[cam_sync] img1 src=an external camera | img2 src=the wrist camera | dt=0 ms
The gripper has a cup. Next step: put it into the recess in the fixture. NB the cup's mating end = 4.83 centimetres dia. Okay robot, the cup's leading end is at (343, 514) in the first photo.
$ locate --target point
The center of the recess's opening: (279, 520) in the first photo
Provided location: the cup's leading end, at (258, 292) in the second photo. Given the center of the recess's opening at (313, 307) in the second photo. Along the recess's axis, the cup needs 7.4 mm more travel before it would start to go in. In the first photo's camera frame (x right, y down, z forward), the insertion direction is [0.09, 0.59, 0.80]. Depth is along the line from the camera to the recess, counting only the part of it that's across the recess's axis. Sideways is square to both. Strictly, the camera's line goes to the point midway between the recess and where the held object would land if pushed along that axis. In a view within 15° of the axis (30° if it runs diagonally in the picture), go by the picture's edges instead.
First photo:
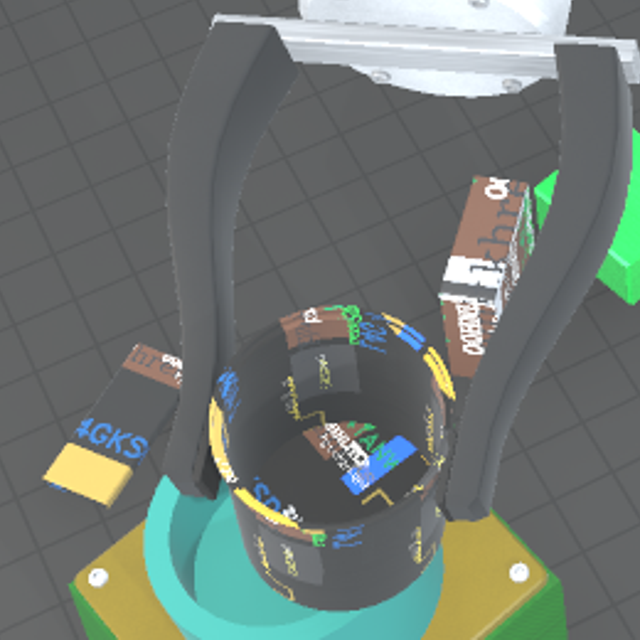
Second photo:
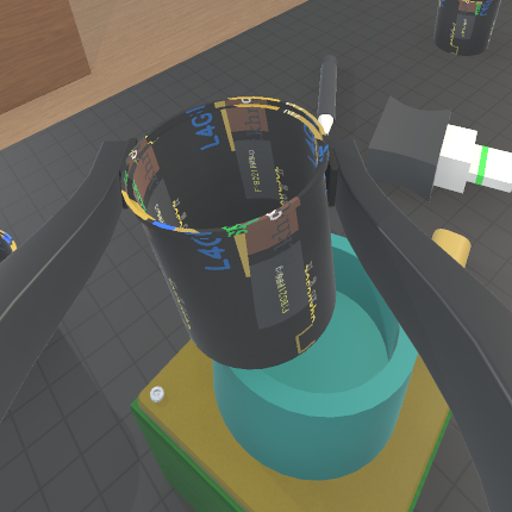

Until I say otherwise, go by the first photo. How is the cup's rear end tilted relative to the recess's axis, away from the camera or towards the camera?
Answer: Towards
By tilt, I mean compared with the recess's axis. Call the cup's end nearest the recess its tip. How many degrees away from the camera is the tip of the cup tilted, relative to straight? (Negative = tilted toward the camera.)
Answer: 7°
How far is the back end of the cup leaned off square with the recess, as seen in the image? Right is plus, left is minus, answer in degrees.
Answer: 8°
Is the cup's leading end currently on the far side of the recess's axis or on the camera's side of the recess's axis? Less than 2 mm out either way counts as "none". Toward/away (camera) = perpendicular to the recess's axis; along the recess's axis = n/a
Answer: Camera's side
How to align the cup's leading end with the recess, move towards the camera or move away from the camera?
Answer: Away
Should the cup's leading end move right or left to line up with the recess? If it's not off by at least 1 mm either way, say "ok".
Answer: Left
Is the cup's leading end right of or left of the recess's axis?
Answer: Right
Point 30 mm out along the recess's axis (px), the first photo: (247, 466)
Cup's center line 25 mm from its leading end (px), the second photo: (244, 236)
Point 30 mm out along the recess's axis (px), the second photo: (321, 241)
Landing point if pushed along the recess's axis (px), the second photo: (257, 308)
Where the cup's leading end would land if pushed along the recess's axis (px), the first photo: (350, 527)
